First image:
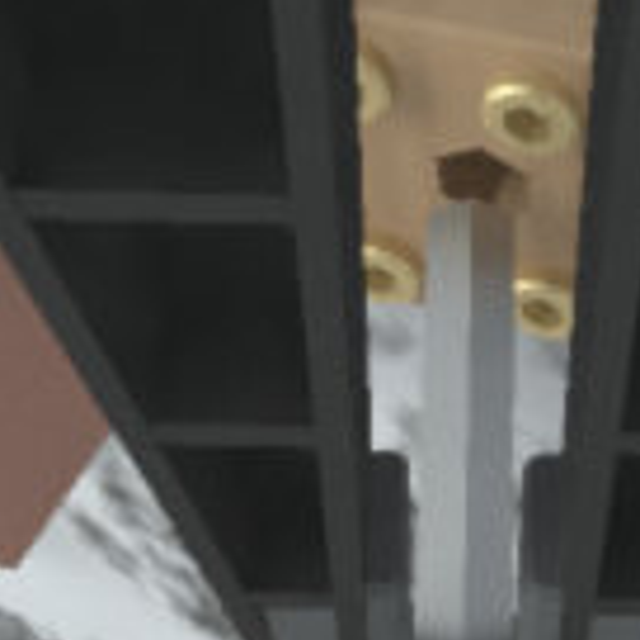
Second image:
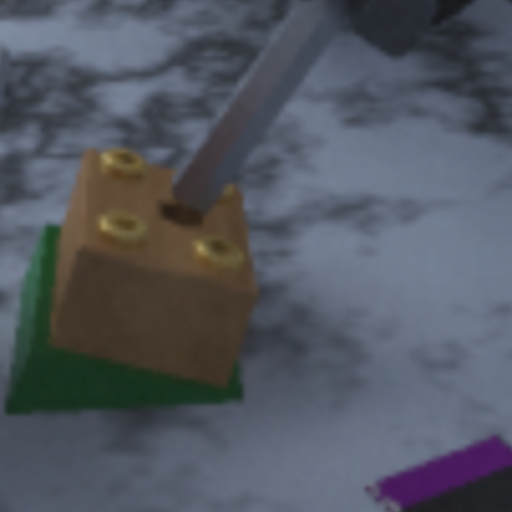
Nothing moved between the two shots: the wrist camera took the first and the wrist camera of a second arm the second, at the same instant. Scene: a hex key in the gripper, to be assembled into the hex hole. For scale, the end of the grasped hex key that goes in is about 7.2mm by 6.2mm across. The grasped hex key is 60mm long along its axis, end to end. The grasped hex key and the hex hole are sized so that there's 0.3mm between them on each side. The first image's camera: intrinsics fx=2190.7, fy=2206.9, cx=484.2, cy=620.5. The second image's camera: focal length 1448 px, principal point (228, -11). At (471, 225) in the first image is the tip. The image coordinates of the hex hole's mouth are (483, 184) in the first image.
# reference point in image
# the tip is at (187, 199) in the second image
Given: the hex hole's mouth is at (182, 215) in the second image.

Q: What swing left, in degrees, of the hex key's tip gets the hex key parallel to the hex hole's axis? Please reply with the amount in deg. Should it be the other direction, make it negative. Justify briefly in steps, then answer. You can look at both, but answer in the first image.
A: Tip at (471, 225)
30 mm back along its center line: (464, 592)
If it were straight, that would be at (333, 578)
The difference has a component of 125.9 px right
At about 15.39 px/mm, that's 125.9 / 15.39 = 8.2 mm
Its back end leans asin(8.2 / 30) = 16° that way, so its tip points left
So: -16
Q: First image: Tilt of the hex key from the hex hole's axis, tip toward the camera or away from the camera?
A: away
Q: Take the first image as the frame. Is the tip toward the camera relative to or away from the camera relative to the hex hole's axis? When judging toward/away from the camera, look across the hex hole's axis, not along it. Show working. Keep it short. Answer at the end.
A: The first image: tip at (471, 225), hex hole at (483, 184)
The second image: tip at (187, 199), hex hole at (182, 215)
Let g be the gap along the axis, d the offset away from the first image's camera, and s the offset to the right in the first image
s ≈ 0.2 mm
In the first image it looks 3.0 mm out along the axis: 0.8 g + 0.6 d = 3.0
In the second image it looks 2.2 mm out along the axis: 0.91 g - 0.41 d - 0.06 s = 2.2
Solving: g = 2.9 mm, d = 1.1 mm
So: away
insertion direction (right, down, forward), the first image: [0.30, -0.84, 0.45]
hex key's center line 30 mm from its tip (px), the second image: (311, 24)
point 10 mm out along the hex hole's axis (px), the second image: (203, 150)
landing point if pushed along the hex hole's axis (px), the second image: (181, 218)
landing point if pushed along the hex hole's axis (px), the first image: (483, 194)
